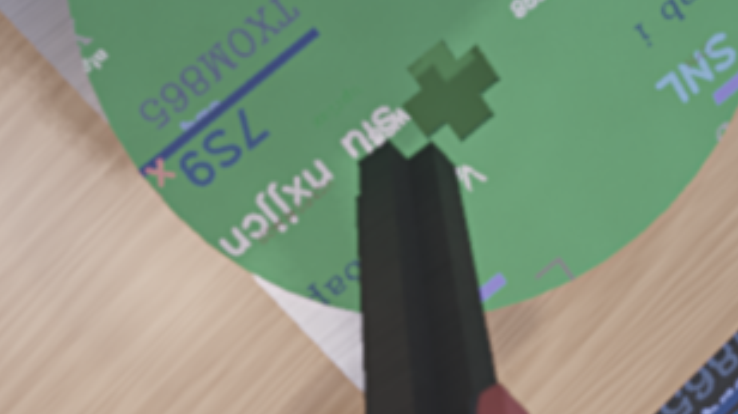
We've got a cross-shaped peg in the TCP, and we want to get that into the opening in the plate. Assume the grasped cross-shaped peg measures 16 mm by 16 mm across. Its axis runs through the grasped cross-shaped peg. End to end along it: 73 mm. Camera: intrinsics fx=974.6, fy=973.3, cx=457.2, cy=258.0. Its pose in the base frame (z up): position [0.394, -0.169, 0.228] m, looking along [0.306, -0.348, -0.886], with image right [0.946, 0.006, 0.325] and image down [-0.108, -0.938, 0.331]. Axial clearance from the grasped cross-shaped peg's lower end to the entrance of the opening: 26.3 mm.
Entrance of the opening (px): (452, 92)
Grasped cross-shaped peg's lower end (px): (405, 181)
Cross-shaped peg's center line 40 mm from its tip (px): (425, 352)
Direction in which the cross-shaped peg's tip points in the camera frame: [-0.11, -0.61, 0.78]
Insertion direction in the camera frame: [-0.32, -0.33, 0.89]
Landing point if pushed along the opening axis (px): (365, 144)
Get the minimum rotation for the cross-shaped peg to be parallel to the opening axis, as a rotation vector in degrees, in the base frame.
[-18, 12, 0]
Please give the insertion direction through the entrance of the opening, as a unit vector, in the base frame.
[0.00, 0.00, -1.00]
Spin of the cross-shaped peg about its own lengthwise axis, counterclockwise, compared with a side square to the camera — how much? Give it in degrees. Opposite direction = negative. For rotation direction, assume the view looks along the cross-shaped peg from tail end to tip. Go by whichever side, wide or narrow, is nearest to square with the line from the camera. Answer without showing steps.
35
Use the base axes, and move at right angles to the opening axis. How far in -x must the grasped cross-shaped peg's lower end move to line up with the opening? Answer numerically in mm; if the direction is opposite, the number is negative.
-16.7
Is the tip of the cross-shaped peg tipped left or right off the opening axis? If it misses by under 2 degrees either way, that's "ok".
Right
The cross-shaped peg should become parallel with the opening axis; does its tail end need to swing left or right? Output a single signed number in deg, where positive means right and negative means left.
12
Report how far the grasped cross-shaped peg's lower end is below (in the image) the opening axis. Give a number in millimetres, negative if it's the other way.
8.6
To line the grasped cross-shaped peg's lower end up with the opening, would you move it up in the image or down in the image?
Up
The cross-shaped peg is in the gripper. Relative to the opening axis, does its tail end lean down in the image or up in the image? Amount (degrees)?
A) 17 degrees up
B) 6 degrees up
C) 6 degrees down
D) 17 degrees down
D
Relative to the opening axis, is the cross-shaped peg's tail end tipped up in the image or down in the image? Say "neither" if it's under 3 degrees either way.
Down
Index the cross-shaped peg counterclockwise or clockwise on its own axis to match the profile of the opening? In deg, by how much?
Clockwise, 6 degrees
